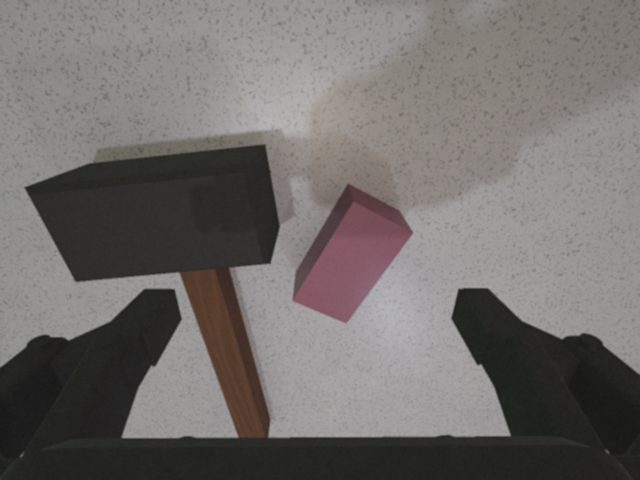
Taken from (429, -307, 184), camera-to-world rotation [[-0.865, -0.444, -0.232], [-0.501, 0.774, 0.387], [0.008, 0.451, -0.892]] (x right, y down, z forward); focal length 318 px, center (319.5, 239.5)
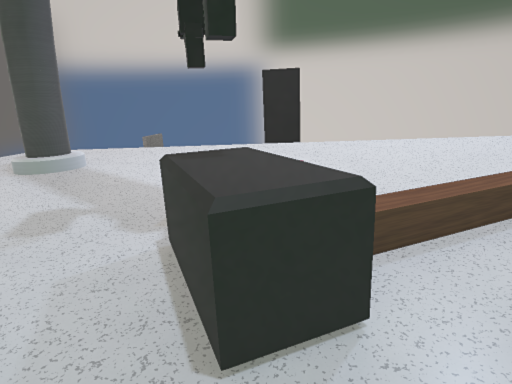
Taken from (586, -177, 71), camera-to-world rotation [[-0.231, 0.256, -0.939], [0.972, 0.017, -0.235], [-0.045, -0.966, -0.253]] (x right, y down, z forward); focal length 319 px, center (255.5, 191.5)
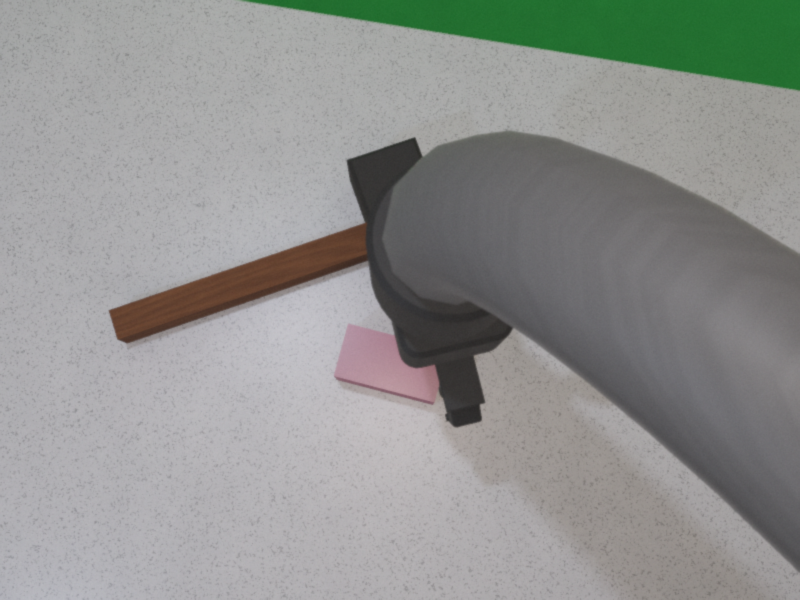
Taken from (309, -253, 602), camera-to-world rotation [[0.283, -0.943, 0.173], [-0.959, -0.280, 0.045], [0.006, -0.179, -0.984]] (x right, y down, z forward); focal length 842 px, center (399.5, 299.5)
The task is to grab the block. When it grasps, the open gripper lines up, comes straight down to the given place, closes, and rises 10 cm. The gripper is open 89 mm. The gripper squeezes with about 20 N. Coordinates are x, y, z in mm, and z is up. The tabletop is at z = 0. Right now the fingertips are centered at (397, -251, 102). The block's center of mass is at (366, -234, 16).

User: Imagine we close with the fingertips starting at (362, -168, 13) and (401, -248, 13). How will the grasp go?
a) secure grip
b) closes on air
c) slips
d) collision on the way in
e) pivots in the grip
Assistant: c
